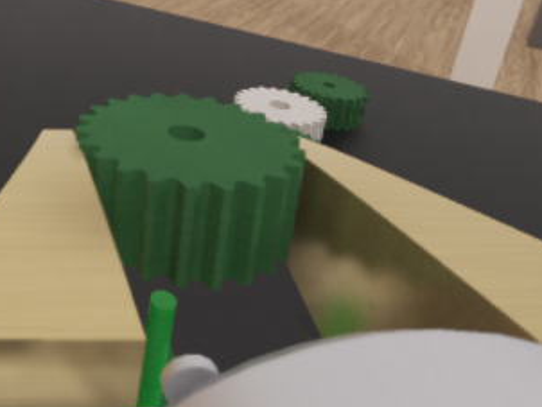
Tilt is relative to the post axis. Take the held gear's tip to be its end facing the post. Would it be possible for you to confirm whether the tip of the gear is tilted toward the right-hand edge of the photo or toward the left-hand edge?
It is tilted toward the right-hand edge.
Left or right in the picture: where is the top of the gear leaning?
Left
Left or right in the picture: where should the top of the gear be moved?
Right
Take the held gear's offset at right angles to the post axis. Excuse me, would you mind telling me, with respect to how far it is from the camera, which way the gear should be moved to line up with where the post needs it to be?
Farther from the camera
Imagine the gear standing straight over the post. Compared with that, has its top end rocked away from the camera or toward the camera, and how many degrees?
Away from the camera, 3 degrees.
